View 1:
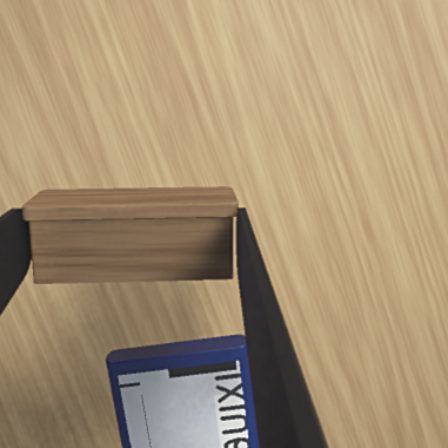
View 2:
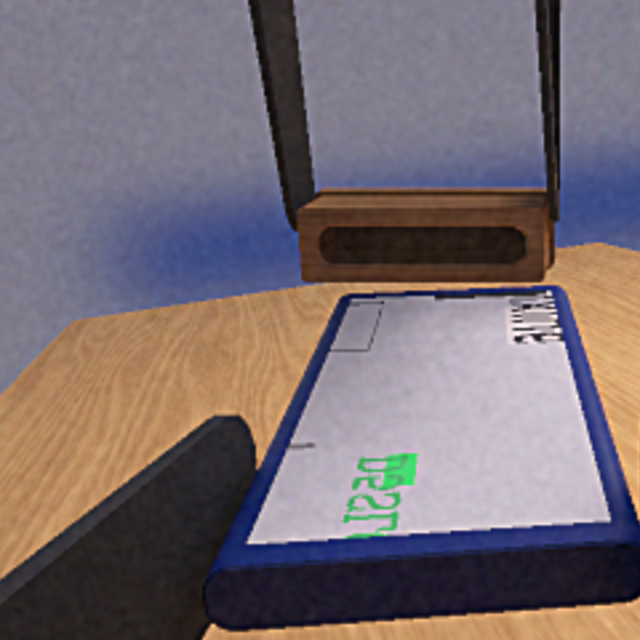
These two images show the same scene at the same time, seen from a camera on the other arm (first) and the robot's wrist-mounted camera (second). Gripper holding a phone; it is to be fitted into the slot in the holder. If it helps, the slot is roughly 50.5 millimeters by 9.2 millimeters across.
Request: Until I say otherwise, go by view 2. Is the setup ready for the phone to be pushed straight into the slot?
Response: Not yet. Swing the phone's tail end 7° left, pivoting on its leading end. Shift the phone 12.0 mm left and 7.0 mm up in the image. Then slide it straight in.

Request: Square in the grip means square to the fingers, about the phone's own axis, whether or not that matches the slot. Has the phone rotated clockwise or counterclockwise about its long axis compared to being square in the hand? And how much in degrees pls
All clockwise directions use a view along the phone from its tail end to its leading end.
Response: Counterclockwise, 1°
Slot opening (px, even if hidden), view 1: [136, 269]
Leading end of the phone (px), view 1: [176, 347]
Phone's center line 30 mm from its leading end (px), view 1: [187, 422]
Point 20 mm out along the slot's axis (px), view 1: [138, 327]
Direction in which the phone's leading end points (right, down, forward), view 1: [-0.12, -0.97, -0.21]
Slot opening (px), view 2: [421, 245]
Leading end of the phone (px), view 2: [453, 307]
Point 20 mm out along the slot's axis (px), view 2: [406, 263]
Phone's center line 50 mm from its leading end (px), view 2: [447, 385]
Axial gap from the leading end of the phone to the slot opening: 32.0 mm
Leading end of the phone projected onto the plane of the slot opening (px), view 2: [471, 274]
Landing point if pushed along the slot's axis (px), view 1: [174, 260]

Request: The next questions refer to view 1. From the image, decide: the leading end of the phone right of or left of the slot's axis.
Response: Right

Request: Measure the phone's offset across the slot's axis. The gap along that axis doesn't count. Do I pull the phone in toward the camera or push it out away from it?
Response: Pull it in toward the camera, 6.2 mm.

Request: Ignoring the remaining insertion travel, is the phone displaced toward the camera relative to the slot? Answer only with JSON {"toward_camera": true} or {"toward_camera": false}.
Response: {"toward_camera": false}

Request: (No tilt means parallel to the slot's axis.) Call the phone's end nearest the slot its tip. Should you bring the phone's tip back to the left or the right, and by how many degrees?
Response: The right, 7°

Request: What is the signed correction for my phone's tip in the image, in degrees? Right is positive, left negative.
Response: 7°
